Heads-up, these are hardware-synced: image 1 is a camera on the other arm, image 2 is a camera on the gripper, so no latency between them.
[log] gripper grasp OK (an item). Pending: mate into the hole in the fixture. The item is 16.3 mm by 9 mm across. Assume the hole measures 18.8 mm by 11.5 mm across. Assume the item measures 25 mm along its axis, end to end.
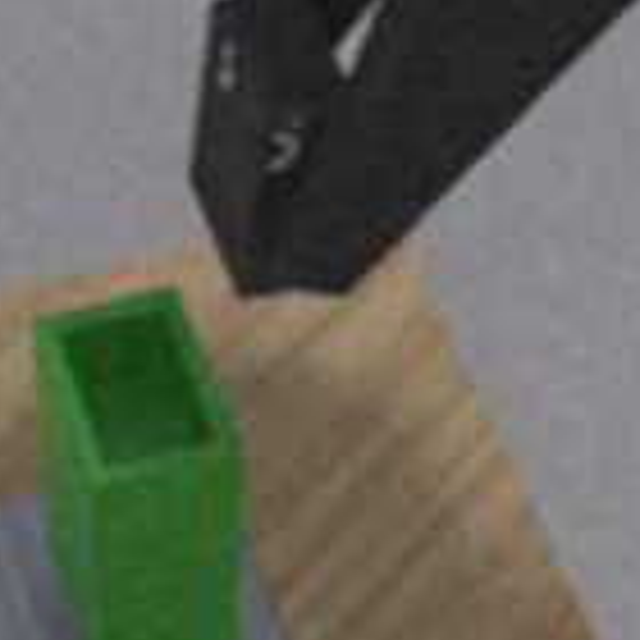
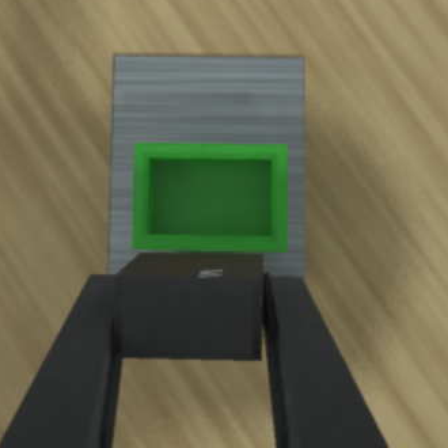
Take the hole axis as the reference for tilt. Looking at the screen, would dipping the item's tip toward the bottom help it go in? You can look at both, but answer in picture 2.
Yes
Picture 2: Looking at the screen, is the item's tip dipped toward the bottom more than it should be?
No
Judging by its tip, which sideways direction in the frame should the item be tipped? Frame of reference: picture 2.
Left
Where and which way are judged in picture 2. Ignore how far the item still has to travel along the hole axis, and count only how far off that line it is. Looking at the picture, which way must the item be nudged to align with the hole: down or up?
Up
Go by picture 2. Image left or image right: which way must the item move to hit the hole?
Image right
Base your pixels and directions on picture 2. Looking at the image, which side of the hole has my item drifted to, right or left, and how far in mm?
Left, 0.9 mm
